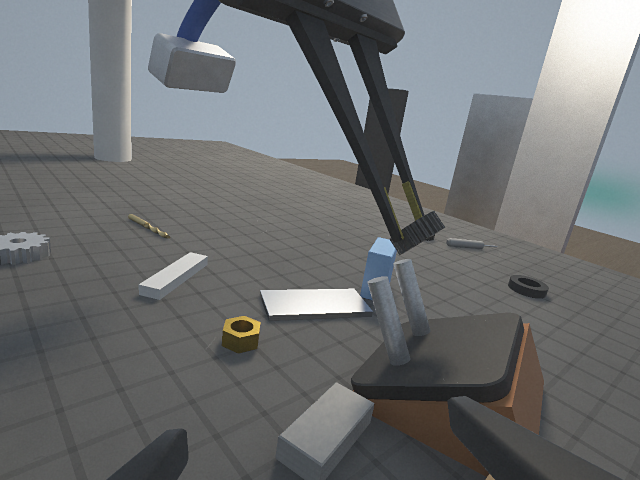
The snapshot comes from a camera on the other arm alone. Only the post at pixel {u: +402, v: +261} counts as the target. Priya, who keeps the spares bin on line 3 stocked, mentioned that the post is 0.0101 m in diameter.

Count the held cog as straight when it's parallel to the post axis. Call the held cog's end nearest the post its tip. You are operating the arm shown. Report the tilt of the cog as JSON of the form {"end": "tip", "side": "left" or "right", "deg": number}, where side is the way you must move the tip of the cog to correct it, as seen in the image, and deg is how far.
{"end": "tip", "side": "left", "deg": 17.5}

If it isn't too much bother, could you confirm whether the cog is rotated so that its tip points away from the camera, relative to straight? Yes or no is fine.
No

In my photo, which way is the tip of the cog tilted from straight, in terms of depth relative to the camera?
Toward the camera

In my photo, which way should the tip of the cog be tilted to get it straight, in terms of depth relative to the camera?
Away from the camera

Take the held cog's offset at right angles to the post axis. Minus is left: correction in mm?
-13 mm

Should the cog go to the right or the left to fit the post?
It should go to the left.
